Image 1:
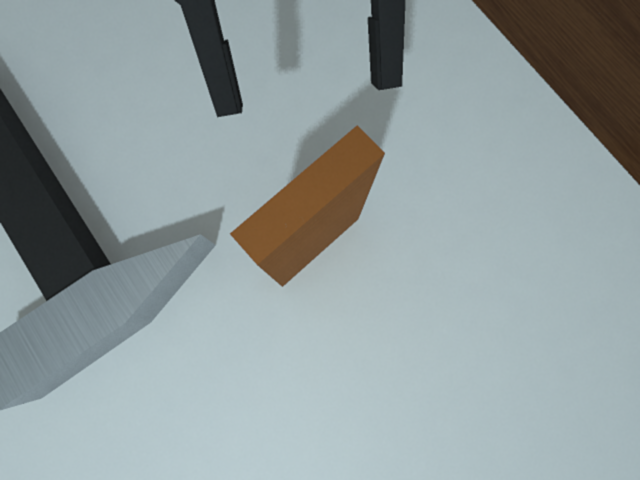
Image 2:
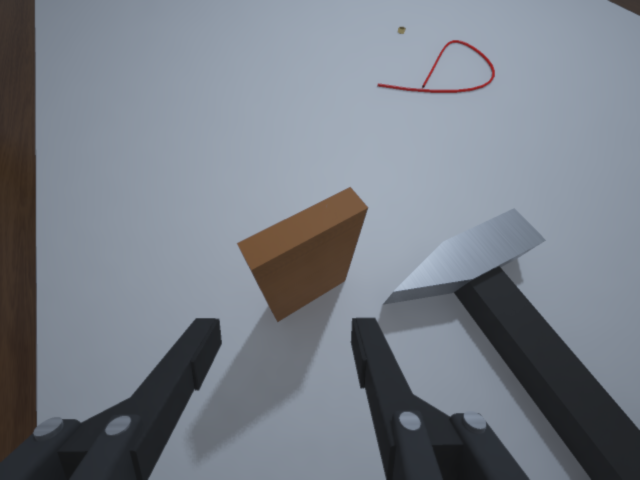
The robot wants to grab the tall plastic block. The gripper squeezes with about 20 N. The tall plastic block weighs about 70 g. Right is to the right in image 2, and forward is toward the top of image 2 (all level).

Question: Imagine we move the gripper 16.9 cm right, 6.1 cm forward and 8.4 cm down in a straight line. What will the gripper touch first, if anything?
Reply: The hammer
